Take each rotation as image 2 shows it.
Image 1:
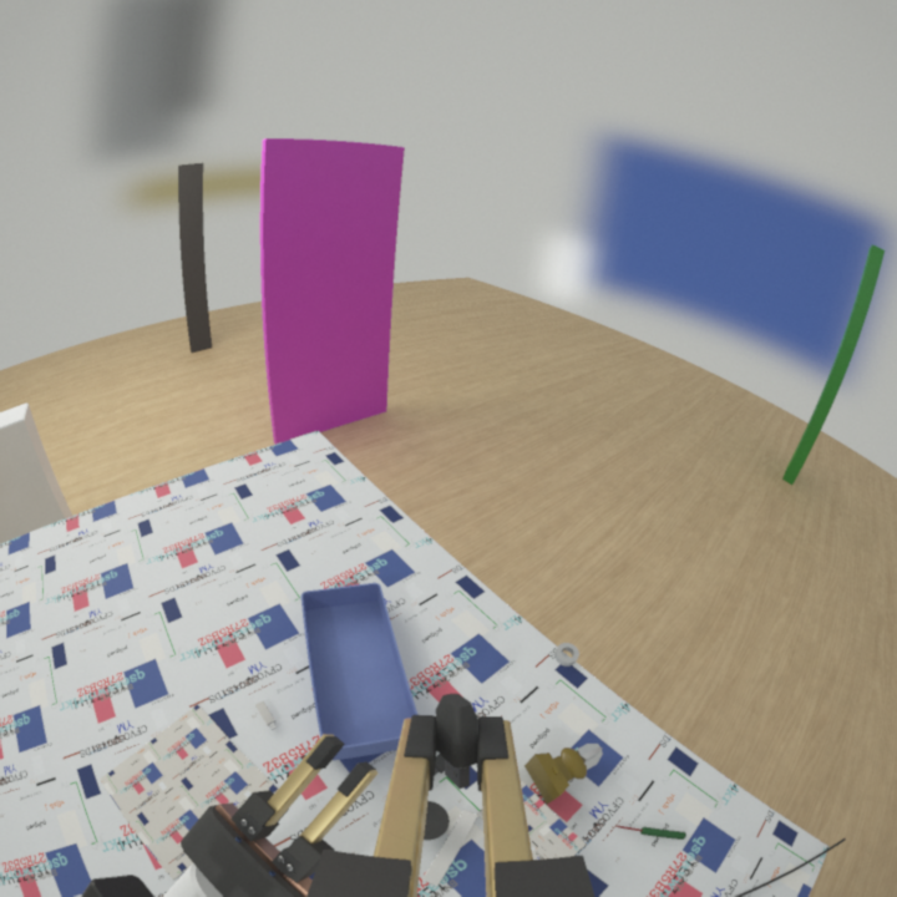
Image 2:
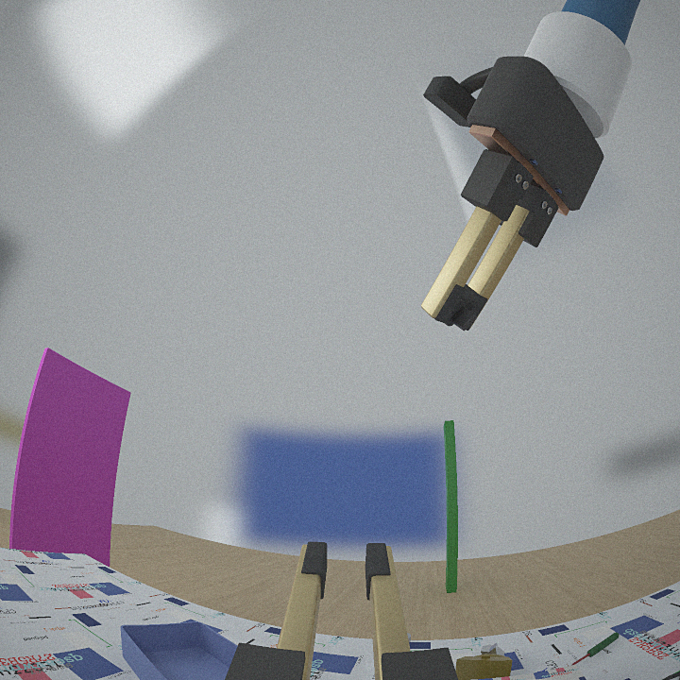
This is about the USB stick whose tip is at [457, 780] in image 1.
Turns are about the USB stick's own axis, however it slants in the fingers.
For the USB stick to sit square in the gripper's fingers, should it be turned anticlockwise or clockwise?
Anticlockwise

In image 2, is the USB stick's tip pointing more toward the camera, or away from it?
Toward
